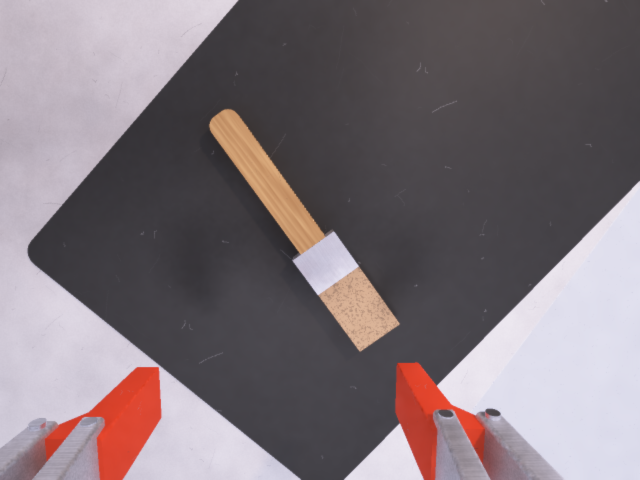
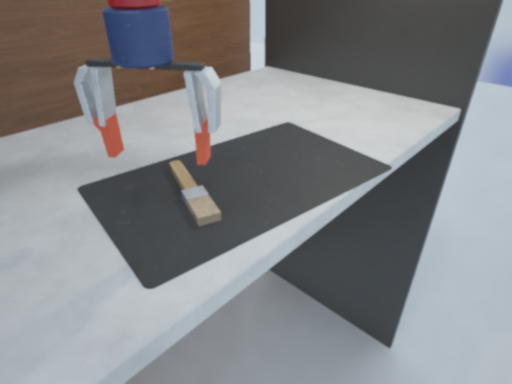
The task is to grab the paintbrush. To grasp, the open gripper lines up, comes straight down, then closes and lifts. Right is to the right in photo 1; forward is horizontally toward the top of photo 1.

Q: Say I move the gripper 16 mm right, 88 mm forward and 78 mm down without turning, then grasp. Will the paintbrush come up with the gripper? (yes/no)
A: yes

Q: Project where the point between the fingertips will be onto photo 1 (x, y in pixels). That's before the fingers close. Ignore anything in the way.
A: (312, 182)

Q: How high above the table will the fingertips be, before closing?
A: 7 mm

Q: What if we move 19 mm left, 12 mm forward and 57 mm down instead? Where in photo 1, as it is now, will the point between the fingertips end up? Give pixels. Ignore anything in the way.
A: (252, 318)

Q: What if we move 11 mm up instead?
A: (278, 405)

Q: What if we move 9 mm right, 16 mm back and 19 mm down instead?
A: (301, 400)

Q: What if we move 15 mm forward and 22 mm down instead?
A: (282, 337)

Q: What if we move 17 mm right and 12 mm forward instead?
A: (318, 363)

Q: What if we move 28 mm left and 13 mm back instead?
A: (213, 421)

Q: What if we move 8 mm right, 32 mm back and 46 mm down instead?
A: (299, 402)

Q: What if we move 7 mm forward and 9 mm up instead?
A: (278, 385)
